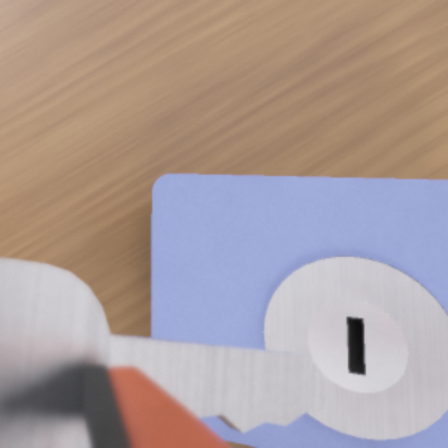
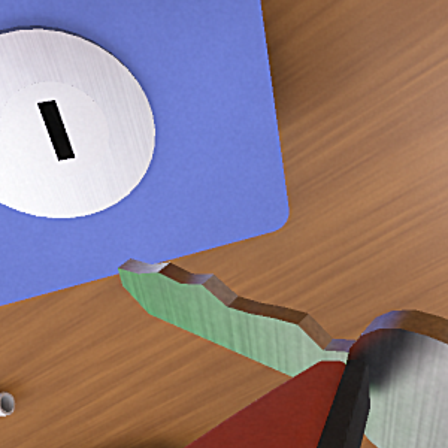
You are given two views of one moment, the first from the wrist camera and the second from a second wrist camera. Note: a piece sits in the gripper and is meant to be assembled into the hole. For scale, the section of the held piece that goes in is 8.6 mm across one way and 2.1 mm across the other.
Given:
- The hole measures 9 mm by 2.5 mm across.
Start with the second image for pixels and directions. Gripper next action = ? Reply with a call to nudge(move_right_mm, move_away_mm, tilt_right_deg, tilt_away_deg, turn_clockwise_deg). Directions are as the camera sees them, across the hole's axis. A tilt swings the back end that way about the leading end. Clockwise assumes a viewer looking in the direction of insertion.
nudge(0.2, -0.9, -33, -12, 0)
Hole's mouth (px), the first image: [356, 345]
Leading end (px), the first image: [318, 394]
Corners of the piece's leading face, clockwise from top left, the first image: [311, 381], [326, 385], [325, 409], [311, 404]
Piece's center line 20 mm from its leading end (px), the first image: [178, 384]
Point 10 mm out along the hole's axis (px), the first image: [349, 355]
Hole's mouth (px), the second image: [56, 131]
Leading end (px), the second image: [126, 271]
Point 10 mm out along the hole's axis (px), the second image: [69, 156]
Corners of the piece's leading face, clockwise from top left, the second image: [117, 267], [130, 258], [135, 275], [122, 285]
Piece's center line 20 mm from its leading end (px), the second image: [274, 335]
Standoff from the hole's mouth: 41.9 mm
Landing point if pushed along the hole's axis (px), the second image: [58, 136]
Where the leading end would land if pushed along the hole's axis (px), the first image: [356, 340]
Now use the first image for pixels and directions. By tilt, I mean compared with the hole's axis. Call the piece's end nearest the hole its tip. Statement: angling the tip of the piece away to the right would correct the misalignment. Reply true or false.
false
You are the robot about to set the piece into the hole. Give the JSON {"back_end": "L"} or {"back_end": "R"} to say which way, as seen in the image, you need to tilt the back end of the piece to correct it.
{"back_end": "R"}
